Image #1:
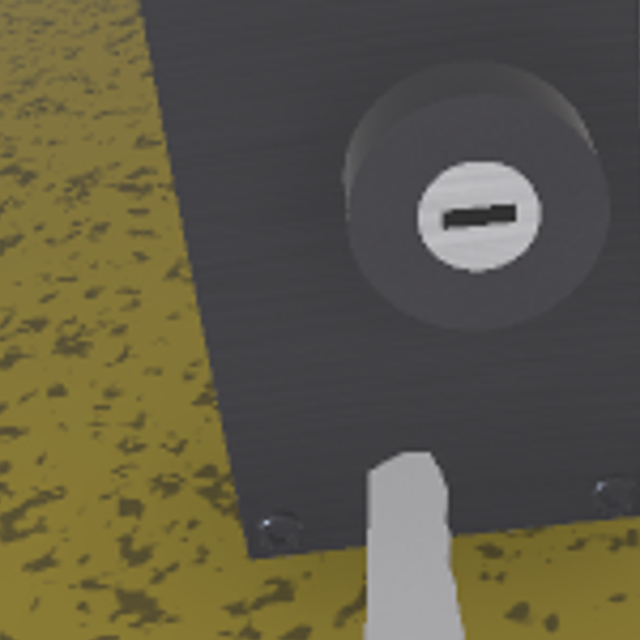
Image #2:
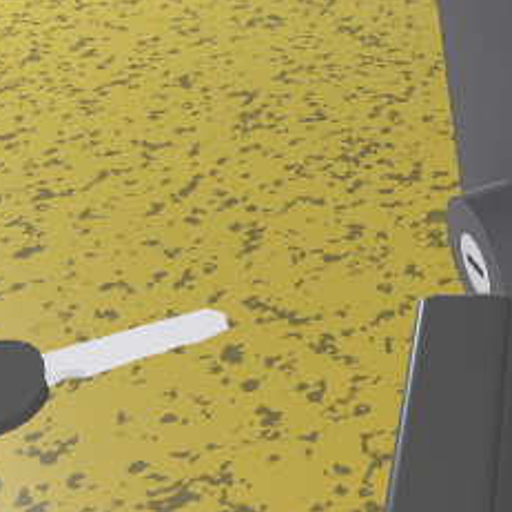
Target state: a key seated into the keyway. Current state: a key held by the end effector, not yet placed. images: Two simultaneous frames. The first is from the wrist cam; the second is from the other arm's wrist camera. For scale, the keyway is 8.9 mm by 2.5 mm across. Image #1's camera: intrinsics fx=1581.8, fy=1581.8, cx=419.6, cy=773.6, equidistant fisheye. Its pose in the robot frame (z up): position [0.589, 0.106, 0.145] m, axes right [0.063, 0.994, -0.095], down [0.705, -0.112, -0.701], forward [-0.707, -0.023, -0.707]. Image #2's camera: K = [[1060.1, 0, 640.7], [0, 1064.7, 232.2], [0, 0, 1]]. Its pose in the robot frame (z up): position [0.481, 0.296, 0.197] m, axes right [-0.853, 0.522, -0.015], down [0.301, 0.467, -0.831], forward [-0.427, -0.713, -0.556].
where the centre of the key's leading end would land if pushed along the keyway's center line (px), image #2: (456, 244)
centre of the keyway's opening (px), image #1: (479, 216)
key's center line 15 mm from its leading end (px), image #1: (417, 558)
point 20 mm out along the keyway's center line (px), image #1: (496, 292)

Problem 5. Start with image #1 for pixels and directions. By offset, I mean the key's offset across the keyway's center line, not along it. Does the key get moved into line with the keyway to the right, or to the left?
right

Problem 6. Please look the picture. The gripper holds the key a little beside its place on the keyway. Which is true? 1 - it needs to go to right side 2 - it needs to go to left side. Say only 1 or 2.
1
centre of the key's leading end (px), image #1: (416, 462)

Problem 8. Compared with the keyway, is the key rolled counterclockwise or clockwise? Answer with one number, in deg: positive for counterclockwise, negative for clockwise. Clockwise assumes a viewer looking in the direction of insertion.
-5
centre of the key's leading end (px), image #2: (226, 320)

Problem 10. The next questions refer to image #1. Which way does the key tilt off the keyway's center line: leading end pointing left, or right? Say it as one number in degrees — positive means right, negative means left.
3

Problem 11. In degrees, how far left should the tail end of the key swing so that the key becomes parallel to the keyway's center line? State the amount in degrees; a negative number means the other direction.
-3
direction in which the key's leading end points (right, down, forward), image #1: [-0.01, -0.70, 0.72]
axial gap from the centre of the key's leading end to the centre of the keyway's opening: 50.4 mm
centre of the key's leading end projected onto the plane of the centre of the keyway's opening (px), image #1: (390, 230)
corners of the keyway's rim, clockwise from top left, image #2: (466, 250), (483, 271), (484, 280), (467, 260)

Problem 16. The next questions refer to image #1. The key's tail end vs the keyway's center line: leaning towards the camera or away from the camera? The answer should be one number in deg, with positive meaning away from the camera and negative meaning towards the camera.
-1
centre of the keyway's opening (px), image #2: (475, 265)
